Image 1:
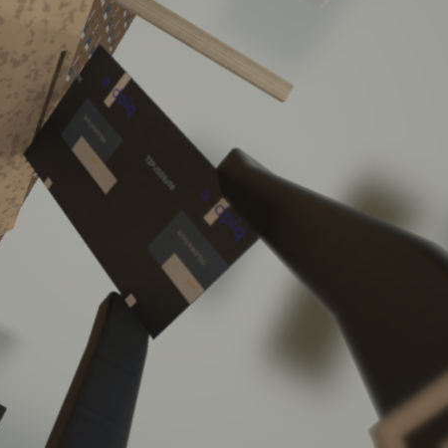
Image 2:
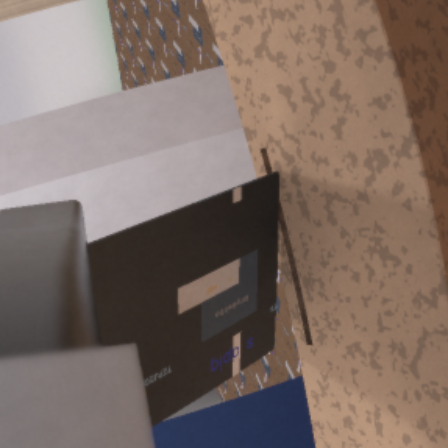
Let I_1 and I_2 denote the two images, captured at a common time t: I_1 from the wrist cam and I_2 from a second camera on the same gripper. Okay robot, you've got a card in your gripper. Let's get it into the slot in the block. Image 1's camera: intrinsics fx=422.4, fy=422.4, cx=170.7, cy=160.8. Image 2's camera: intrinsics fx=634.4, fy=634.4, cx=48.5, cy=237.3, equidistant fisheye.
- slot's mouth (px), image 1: (43, 112)
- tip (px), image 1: (59, 102)
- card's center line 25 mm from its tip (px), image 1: (96, 148)
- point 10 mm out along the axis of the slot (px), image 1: (61, 129)
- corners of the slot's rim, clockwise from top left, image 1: (61, 51), (67, 50), (30, 160), (24, 162)
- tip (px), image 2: (276, 265)
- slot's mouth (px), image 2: (288, 248)
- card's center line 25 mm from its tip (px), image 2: (218, 297)
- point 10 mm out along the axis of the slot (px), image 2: (261, 259)
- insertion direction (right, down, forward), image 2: [0.90, -0.28, 0.32]
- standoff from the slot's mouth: 0.001 m
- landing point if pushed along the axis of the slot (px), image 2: (280, 264)
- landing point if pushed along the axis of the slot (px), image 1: (57, 100)

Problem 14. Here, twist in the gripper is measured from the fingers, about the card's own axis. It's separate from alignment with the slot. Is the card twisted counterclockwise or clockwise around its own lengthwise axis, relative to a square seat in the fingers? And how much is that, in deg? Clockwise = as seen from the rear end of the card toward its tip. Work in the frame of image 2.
0°

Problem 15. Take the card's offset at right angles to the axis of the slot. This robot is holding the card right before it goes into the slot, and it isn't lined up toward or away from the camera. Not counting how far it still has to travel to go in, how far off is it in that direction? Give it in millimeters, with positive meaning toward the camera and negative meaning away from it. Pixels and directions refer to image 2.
-6 mm

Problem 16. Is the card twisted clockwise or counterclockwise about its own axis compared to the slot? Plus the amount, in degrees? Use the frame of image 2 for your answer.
20° clockwise

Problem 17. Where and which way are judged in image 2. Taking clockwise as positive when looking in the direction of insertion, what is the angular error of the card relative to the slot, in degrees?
20°

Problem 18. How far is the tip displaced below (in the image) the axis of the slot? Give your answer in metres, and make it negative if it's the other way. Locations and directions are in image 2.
0.003

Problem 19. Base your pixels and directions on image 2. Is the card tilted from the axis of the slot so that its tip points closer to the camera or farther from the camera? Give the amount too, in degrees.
10° farther

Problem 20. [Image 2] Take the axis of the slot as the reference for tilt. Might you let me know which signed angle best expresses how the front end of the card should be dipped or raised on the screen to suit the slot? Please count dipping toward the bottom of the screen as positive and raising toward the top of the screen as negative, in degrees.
+4°

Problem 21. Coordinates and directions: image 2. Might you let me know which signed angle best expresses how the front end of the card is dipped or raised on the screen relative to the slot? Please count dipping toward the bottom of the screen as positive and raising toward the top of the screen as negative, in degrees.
-4°

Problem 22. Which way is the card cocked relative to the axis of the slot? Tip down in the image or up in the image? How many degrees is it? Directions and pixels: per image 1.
6° up

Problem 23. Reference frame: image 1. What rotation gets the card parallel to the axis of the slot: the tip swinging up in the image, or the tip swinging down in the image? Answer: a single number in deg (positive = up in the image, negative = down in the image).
-6
